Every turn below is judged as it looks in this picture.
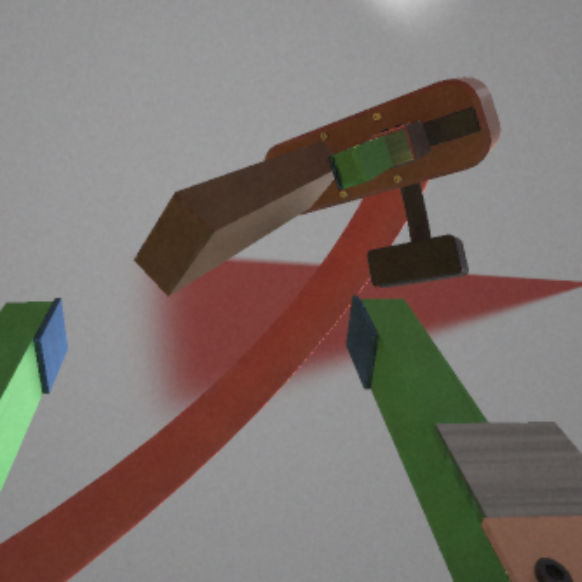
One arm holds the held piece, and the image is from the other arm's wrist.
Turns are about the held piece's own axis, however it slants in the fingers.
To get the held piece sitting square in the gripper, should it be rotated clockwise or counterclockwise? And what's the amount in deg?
Clockwise, 31°
